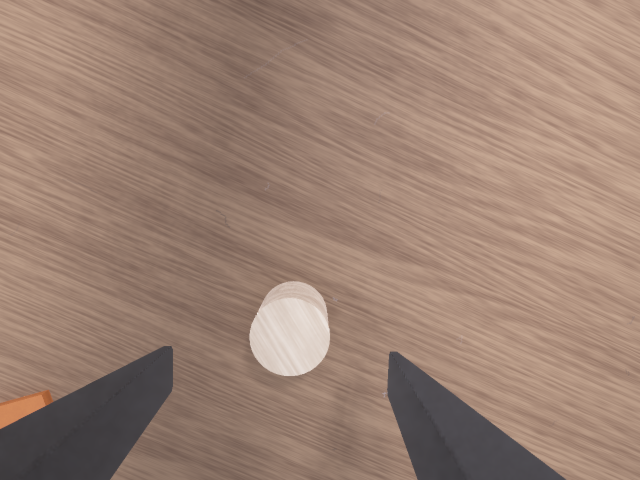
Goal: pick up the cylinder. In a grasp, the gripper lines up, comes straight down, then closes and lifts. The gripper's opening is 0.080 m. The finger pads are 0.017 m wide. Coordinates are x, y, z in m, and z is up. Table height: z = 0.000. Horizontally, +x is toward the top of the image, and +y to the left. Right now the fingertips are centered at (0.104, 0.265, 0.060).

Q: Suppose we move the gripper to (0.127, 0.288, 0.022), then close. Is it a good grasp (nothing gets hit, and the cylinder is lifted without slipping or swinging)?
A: No.

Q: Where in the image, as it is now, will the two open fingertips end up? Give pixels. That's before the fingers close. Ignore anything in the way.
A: (152, 283) and (324, 288)

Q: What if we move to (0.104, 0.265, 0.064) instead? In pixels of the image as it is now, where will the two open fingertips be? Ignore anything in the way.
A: (168, 372) and (390, 378)

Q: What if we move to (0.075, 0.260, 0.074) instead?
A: (176, 465) and (409, 469)

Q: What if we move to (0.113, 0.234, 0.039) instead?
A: (265, 325) and (451, 330)

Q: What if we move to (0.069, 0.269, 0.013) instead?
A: (201, 395) and (360, 398)

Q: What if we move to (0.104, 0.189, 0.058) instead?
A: (377, 363) and (585, 368)

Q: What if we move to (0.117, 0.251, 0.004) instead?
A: (240, 295) and (395, 300)

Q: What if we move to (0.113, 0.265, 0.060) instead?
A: (172, 342) and (388, 347)

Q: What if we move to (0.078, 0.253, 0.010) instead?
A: (235, 374) and (391, 377)
